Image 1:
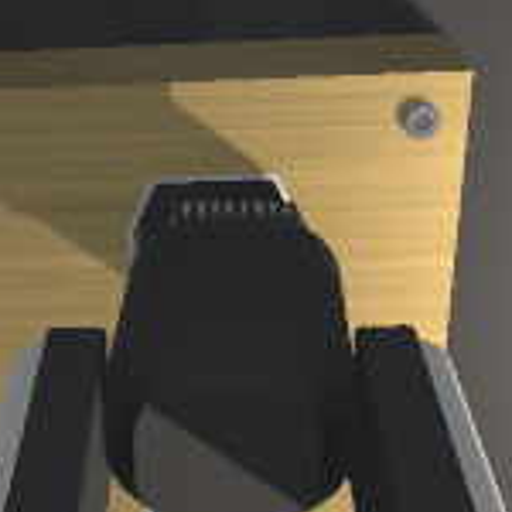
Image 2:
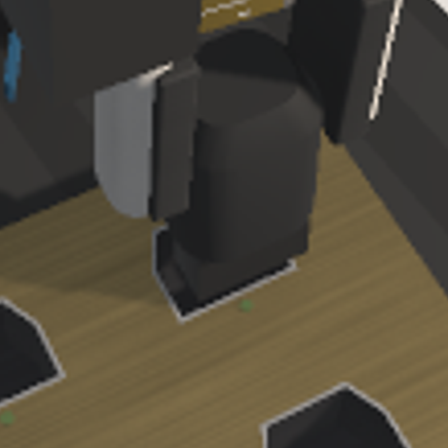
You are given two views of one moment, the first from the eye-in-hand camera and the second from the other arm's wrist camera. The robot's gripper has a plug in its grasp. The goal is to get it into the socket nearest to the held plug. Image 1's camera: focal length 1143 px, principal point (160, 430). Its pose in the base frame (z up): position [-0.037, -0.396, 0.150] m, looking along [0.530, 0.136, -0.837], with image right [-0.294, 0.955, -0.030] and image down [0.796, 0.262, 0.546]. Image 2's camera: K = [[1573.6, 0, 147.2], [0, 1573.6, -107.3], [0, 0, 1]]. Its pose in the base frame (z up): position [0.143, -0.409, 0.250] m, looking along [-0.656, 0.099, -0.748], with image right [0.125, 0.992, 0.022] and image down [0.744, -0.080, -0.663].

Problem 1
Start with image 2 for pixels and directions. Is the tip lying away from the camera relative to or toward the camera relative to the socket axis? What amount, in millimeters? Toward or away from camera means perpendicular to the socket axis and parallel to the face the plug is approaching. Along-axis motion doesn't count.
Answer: away, 0.7 mm
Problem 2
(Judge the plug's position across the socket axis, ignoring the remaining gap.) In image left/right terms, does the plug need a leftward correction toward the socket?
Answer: Yes
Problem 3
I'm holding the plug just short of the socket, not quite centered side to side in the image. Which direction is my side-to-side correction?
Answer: Leftward.
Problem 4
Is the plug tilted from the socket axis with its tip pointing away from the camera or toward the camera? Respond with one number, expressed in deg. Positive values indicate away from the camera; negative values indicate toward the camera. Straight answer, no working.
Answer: 0
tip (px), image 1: (236, 258)
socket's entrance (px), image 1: (215, 239)
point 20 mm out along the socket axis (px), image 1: (217, 312)
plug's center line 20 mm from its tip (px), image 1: (233, 330)
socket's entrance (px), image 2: (215, 253)
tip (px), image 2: (232, 240)
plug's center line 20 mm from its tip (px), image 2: (233, 175)
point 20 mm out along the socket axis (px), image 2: (221, 190)
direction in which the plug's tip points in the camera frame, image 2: [0.03, 0.67, 0.74]
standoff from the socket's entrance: 3.7 mm
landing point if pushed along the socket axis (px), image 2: (231, 252)
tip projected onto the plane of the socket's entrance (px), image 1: (235, 245)
